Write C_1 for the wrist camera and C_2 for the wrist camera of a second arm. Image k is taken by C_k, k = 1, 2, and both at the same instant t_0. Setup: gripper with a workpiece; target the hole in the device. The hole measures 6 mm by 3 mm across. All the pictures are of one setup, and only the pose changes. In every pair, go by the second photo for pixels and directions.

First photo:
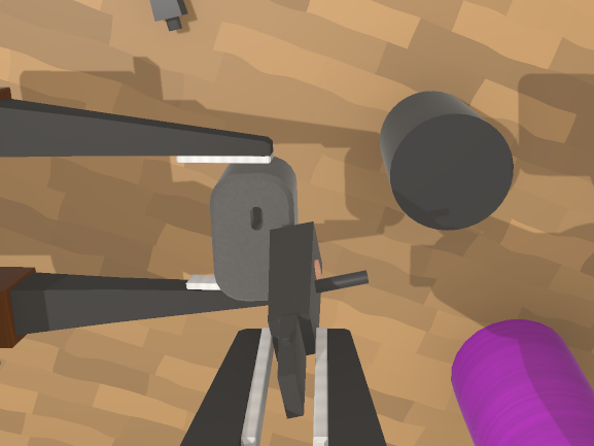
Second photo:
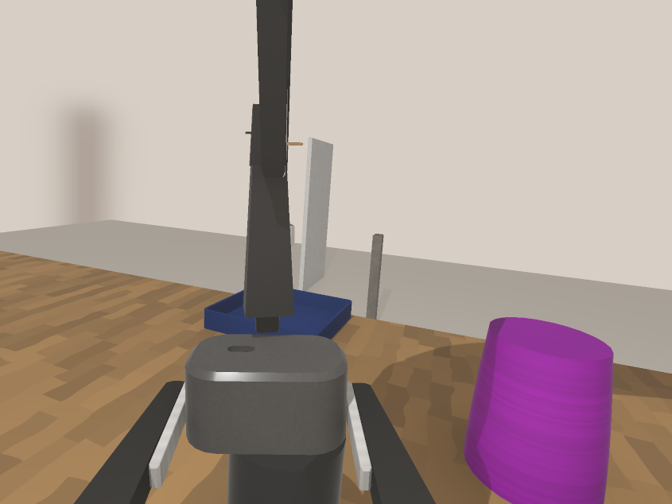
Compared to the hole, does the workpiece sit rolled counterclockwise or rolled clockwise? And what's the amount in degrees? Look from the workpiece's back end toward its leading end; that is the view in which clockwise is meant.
Counterclockwise, 9.6°

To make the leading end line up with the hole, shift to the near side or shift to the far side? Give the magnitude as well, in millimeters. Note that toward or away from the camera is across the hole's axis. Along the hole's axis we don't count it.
Near side, 9 mm

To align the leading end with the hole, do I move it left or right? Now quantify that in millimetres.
Left, 6 mm

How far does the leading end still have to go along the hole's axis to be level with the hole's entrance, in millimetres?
0 mm

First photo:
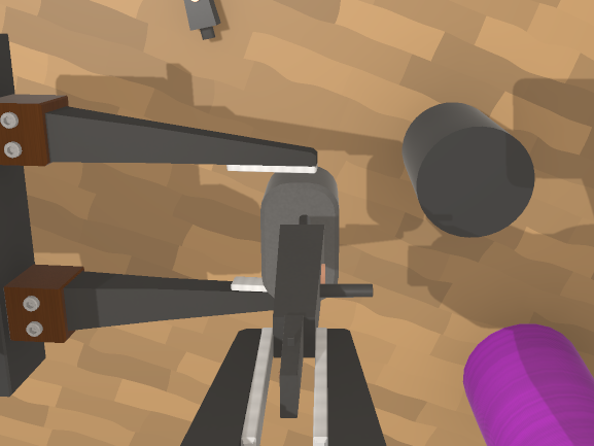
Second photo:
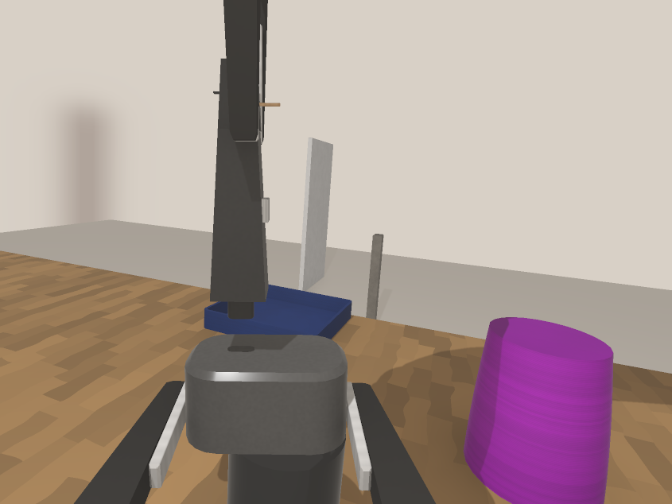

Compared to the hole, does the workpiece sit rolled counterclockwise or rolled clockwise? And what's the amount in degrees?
0.0°

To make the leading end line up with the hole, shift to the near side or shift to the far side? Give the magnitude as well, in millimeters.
0 mm

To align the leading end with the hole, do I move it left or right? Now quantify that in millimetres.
0 mm

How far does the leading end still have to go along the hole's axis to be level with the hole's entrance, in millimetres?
7 mm

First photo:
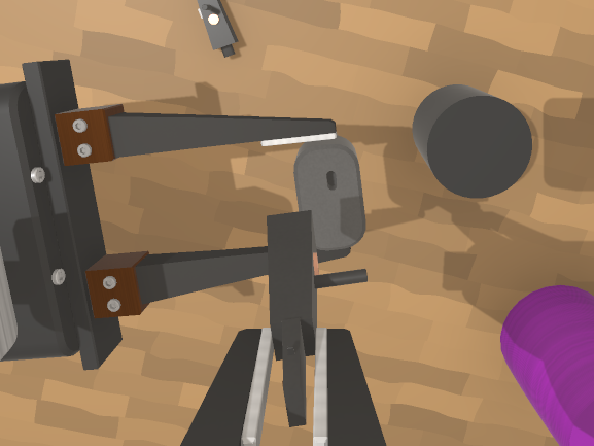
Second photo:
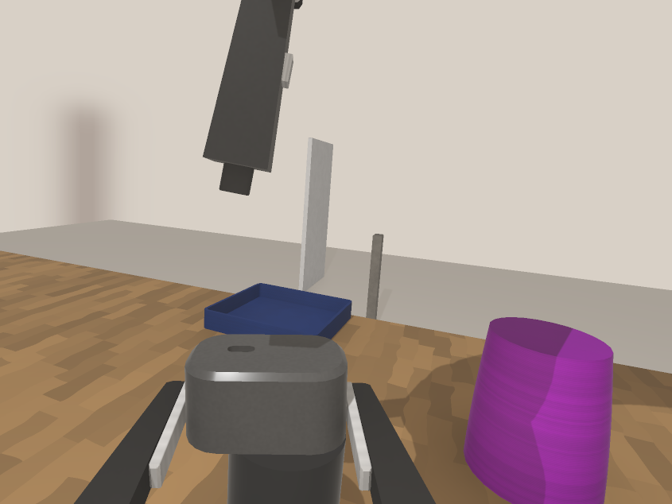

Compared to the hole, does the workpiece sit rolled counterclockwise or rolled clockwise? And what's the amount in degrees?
Clockwise, 0.8°

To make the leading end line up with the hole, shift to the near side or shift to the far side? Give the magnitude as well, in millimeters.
Far side, 10 mm

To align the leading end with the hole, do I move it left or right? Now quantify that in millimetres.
Right, 1 mm

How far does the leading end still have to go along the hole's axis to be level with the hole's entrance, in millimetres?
34 mm

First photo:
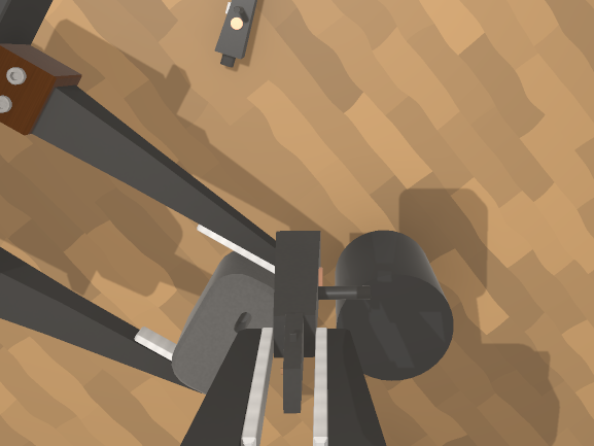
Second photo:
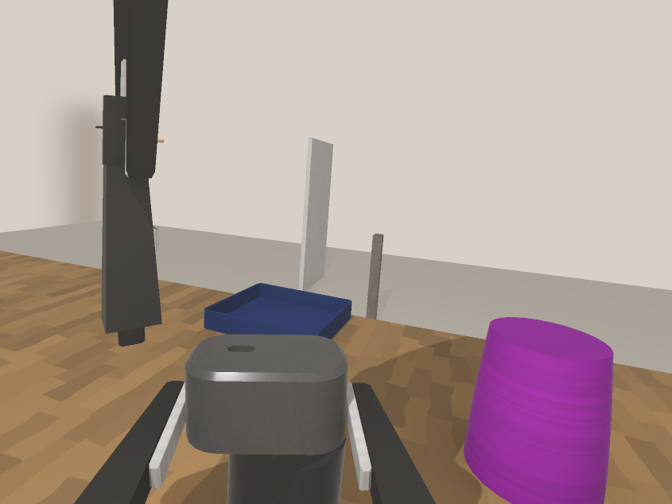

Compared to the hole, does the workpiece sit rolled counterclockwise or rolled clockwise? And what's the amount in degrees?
Counterclockwise, 29.7°

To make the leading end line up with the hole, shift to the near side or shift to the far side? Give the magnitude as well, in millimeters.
Near side, 8 mm

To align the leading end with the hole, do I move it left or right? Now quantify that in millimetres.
Right, 23 mm

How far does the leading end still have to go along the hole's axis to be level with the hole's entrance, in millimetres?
0 mm

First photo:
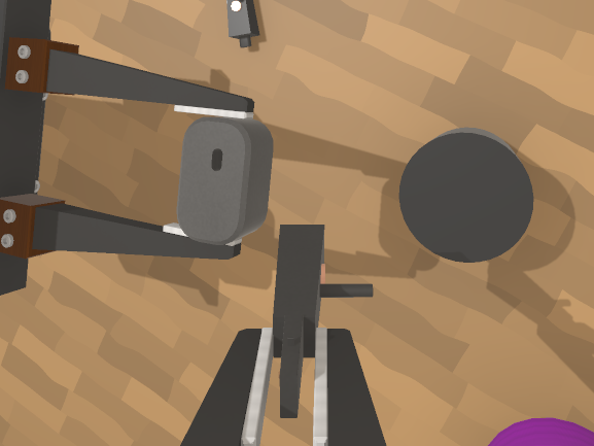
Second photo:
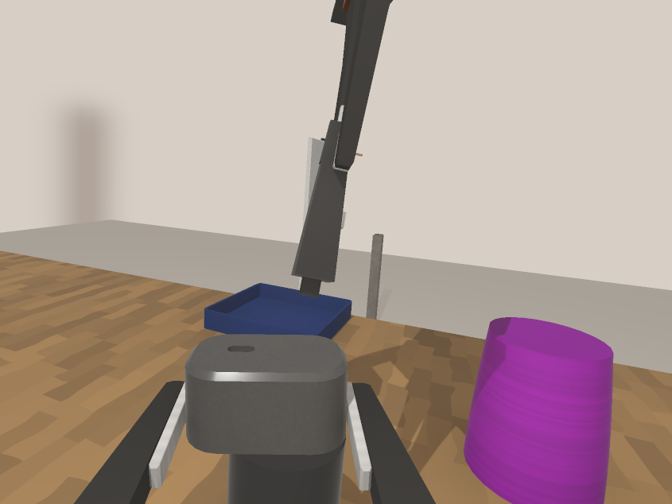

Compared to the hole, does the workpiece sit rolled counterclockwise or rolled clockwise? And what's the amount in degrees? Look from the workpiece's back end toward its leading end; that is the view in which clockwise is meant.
Counterclockwise, 3.6°

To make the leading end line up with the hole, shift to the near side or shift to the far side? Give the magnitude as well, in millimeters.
Near side, 26 mm

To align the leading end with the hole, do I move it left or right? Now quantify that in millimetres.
Left, 16 mm

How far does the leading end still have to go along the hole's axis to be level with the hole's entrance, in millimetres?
3 mm

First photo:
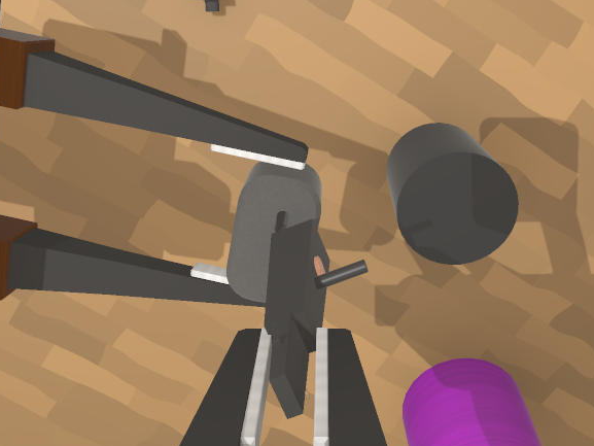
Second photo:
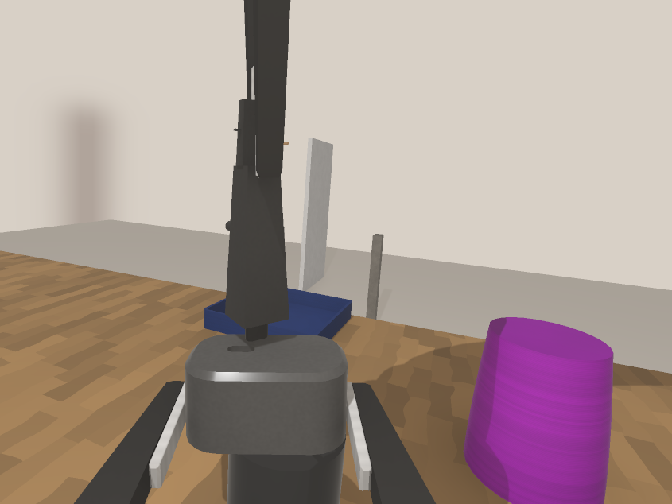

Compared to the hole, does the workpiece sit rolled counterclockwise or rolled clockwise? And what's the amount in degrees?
Counterclockwise, 32.4°

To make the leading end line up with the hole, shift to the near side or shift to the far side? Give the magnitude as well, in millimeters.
Near side, 5 mm

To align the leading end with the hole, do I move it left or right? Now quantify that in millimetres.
Left, 3 mm

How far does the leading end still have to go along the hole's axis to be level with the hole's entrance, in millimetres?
0 mm
